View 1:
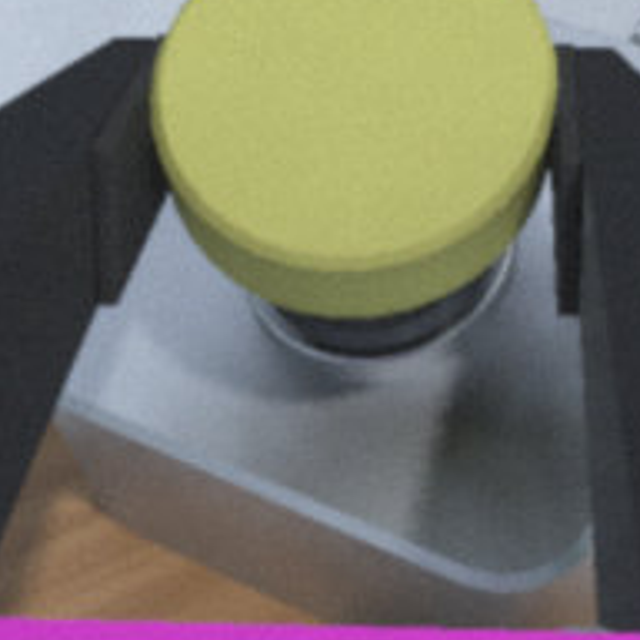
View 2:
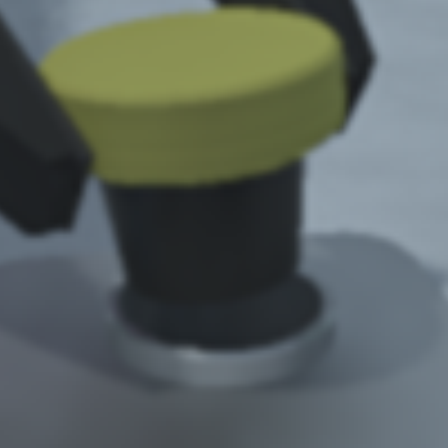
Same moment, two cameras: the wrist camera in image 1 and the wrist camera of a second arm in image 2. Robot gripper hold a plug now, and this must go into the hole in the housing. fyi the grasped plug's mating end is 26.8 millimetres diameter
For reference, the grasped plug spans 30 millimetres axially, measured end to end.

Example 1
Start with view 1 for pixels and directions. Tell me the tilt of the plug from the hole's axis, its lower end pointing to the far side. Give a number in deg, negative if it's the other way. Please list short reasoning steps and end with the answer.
If it were straight, the plug would be seen about 32° from end-on
It's seen about 27° from end-on
Its rear end leans 32 - 27 = 5° to the near side, so its lower end points to the far side
Answer: 5

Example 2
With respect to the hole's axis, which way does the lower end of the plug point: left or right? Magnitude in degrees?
3 degrees left

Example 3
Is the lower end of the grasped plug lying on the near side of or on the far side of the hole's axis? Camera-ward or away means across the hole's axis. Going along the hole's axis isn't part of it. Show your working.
View 1: lower end at (370, 221), hole at (376, 227)
View 2: lower end at (213, 264), hole at (221, 298)
Let g be the gap along the axis, d the offset away from view 1's camera, and s the offset to the right in view 1
s ≈ -0.5 mm
In view 1 it looks 0.7 mm out along the axis: 0.53 g + 0.85 d = 0.7
In view 2 it looks 4.5 mm out along the axis: 0.89 g - 0.28 d - 0.36 s = 4.5
Solving: g = 4.3 mm, d = -1.8 mm
Answer: near side
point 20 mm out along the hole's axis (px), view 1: (351, 118)
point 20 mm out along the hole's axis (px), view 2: (224, 157)
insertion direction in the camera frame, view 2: [-0.06, 0.92, 0.38]
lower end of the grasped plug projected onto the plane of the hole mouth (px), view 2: (212, 293)
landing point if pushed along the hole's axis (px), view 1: (375, 243)
